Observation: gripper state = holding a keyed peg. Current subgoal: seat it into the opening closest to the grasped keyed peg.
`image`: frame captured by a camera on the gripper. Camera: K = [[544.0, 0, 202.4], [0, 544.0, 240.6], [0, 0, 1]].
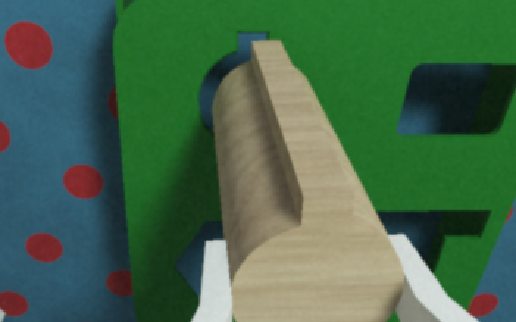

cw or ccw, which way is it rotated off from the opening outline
ccw
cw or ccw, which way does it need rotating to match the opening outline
cw
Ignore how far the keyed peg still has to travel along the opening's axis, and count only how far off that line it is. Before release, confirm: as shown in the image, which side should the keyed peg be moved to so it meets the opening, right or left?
Left
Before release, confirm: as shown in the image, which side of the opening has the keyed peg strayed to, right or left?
Right
